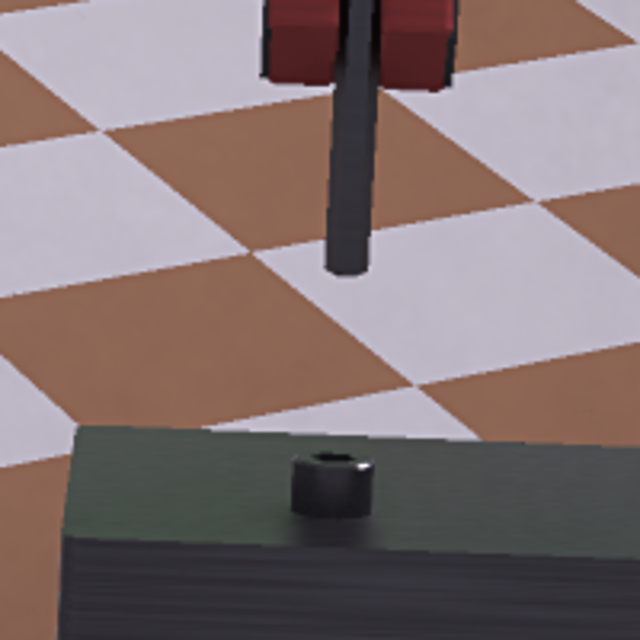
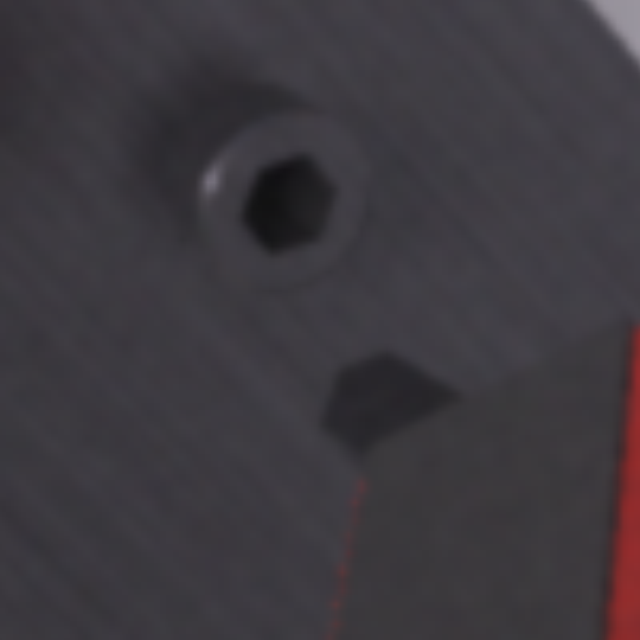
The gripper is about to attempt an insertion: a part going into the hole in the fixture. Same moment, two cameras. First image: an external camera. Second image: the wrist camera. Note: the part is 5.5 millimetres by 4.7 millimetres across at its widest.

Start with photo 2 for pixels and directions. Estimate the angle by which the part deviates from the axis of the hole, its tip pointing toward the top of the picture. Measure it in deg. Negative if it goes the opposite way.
-3

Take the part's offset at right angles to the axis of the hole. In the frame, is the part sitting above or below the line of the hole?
Below
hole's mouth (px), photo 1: (333, 457)
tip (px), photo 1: (346, 272)
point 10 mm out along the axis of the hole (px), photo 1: (337, 377)
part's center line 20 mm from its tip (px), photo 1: (354, 113)
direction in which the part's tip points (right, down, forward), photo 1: [-0.07, 0.98, 0.21]
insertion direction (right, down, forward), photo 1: [-0.06, 0.99, 0.14]
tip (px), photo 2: (368, 404)
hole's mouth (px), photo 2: (289, 204)
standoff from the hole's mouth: 22.2 mm
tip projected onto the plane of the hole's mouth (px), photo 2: (213, 269)
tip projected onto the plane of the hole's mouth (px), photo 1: (337, 449)

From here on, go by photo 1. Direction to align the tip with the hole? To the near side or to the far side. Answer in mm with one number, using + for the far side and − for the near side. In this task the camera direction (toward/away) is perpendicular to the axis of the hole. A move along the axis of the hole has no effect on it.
-5.2

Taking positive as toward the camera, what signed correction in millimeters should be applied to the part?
+5.2 mm

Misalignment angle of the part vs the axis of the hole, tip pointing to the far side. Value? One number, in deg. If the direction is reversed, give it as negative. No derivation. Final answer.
4

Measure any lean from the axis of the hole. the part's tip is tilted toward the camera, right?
no
